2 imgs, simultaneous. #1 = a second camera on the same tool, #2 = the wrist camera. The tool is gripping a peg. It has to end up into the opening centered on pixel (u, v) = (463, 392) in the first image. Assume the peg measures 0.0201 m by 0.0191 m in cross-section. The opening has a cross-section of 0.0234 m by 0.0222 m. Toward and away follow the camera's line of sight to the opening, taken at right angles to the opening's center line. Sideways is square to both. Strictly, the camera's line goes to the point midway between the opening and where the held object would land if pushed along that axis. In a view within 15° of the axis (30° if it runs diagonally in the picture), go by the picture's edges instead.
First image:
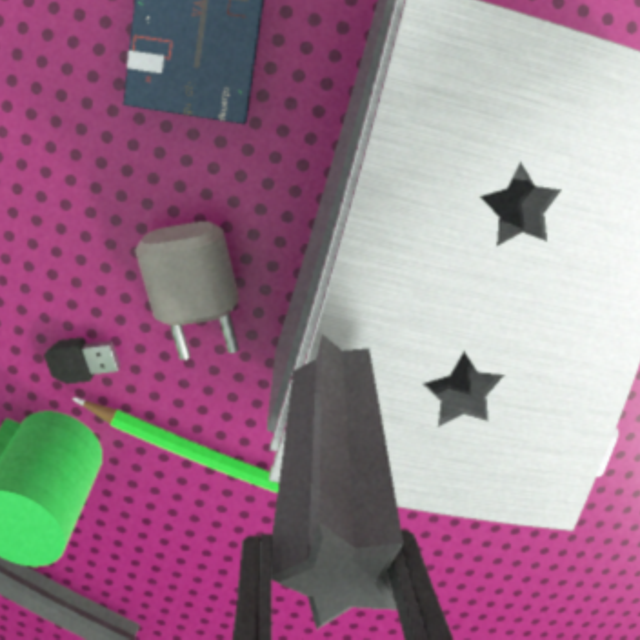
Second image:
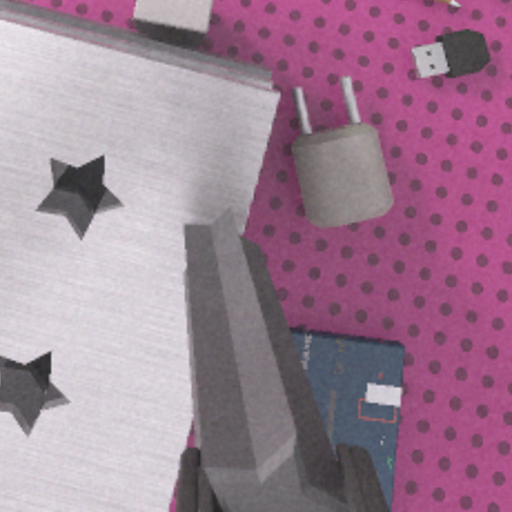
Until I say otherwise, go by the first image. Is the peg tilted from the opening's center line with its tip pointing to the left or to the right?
Right
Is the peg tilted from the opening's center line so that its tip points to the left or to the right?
Right
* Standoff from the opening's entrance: 7.7 mm
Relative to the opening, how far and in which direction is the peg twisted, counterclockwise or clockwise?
It's twisted 15° counterclockwise.
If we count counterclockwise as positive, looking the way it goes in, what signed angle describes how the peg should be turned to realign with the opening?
-15°
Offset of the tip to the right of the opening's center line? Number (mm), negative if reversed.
-28.6
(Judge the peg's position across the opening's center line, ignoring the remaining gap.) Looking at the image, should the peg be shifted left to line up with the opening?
No
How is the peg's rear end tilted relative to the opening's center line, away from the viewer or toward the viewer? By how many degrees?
Toward, 1°
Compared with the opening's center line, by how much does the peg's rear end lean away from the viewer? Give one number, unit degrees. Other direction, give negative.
-1
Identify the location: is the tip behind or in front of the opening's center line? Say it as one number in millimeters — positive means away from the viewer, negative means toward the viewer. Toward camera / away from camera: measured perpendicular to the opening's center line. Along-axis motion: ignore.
-24.0
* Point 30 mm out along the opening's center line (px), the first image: (492, 437)
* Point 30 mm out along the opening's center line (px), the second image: (55, 235)
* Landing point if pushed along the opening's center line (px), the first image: (332, 359)
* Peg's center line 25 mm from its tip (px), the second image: (226, 288)
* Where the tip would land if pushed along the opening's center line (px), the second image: (216, 234)
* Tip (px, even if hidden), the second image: (217, 245)
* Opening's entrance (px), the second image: (79, 193)
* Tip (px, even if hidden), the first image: (334, 369)
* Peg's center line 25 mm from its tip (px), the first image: (336, 407)
